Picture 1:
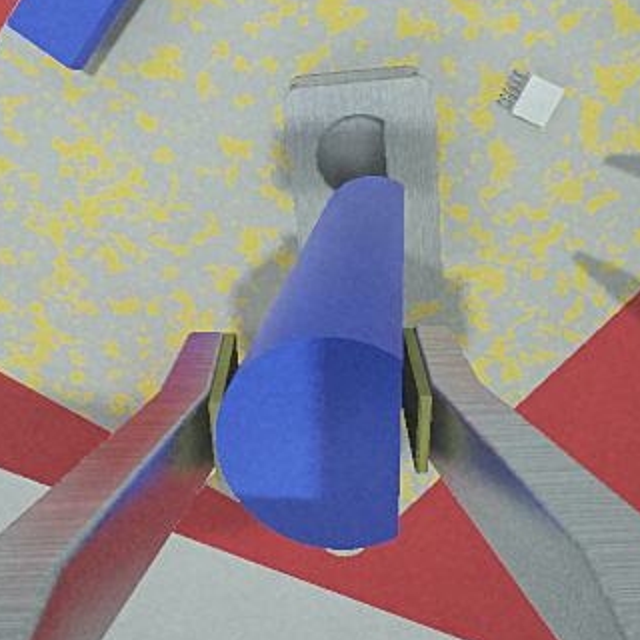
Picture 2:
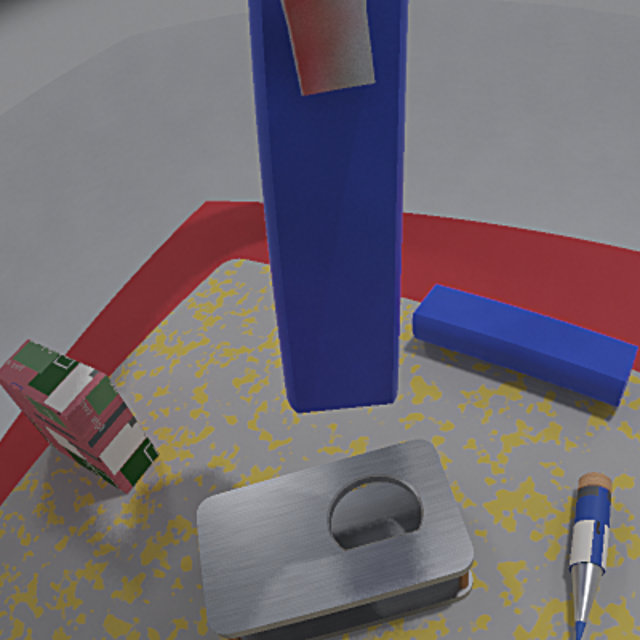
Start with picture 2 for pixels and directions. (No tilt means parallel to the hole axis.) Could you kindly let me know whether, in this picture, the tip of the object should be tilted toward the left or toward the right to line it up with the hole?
The tip should be tilted toward the right.
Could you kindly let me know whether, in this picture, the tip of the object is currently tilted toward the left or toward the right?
The tip is tilted toward the left.
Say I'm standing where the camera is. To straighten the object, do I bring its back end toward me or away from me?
Toward
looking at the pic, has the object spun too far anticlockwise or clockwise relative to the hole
clockwise
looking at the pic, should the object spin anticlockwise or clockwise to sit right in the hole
anticlockwise
